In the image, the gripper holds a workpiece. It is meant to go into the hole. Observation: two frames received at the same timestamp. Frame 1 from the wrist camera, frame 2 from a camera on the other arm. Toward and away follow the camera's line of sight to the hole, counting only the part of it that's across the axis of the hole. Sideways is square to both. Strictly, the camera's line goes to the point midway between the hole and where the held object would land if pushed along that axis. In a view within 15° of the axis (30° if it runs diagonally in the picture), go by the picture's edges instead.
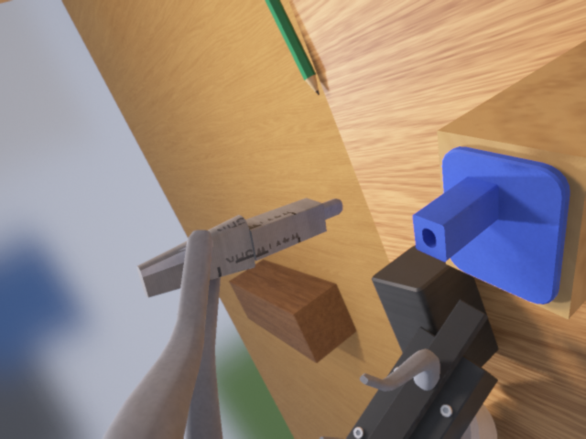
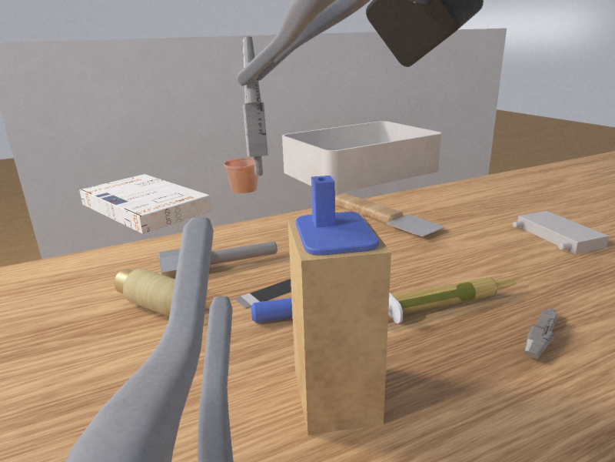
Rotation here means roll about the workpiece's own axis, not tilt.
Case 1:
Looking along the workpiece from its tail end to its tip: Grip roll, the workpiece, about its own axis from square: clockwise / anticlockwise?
anticlockwise
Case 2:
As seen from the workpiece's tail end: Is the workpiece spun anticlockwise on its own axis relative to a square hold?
yes
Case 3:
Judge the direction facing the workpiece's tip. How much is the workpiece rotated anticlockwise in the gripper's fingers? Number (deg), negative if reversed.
-31
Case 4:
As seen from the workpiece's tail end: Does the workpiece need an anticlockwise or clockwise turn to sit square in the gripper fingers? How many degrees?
31 degrees clockwise
